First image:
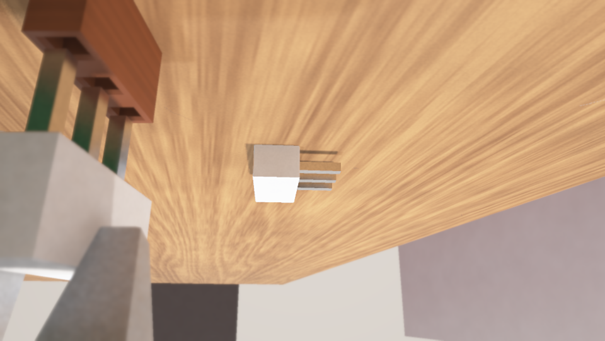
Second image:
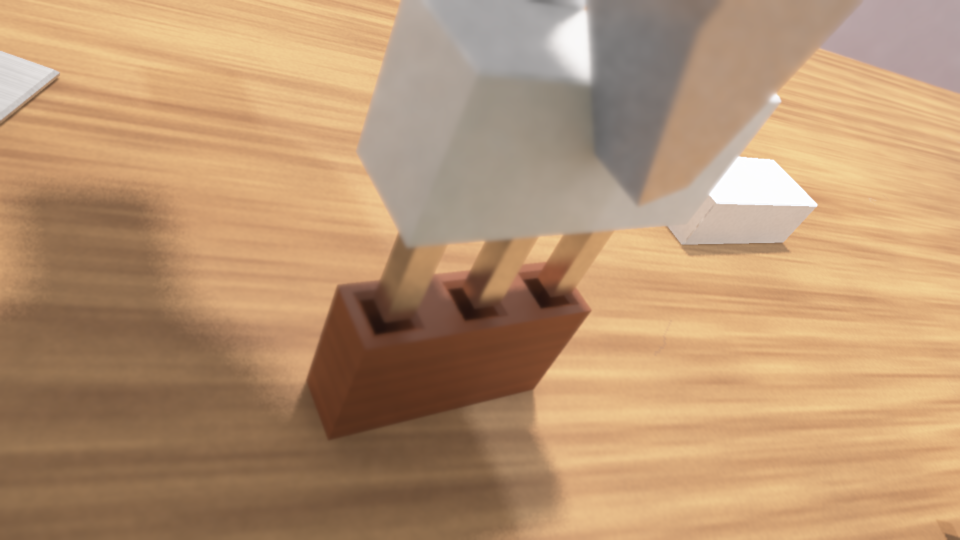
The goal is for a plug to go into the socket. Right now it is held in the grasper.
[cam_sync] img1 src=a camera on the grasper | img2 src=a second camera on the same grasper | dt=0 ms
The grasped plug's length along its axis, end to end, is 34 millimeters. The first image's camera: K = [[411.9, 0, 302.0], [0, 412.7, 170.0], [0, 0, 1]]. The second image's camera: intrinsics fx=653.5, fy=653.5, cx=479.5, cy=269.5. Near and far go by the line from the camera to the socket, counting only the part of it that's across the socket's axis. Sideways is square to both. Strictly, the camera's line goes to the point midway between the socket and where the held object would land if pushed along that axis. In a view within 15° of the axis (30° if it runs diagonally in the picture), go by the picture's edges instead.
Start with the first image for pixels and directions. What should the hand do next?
It's lined up and straight, so guide it straight in.
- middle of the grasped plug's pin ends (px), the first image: [95, 91]
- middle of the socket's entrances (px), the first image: [100, 86]
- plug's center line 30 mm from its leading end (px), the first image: [66, 247]
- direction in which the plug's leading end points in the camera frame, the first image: [0.00, -0.94, 0.33]
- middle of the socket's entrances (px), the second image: [475, 298]
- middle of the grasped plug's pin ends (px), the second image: [480, 295]
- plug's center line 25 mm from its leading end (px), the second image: [570, 130]
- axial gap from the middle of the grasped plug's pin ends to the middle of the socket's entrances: 1 mm
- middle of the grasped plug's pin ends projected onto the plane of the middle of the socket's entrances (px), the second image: [477, 302]
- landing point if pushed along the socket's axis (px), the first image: [96, 86]
